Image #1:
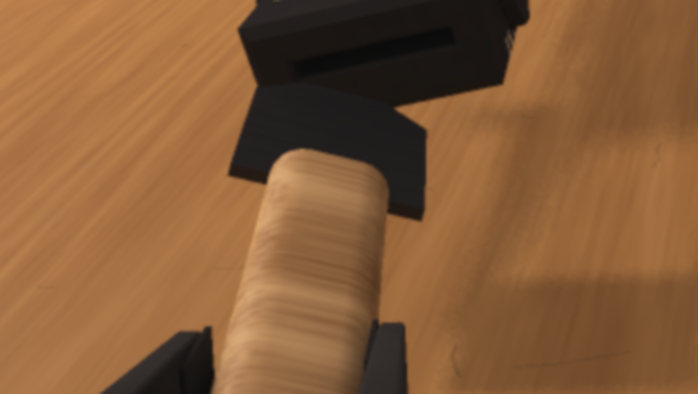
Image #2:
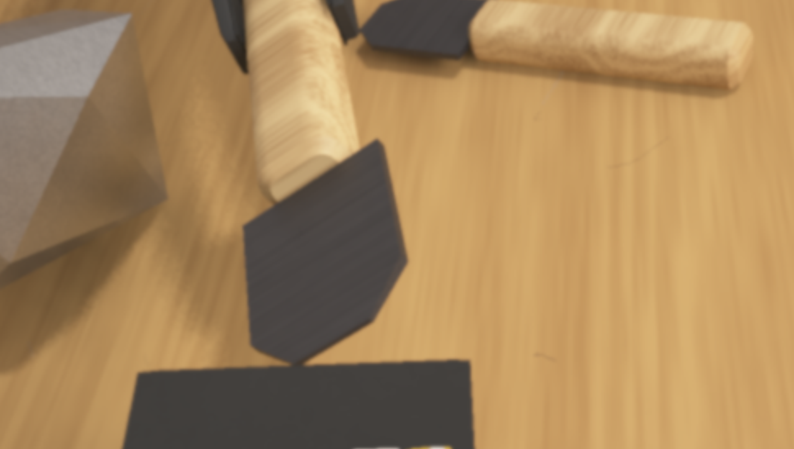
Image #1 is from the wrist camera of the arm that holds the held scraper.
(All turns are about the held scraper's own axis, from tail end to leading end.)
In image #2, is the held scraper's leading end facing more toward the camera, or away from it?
Toward
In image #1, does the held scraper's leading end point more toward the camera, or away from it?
Away
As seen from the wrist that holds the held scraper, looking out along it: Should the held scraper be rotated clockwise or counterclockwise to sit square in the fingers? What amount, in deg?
18° counterclockwise
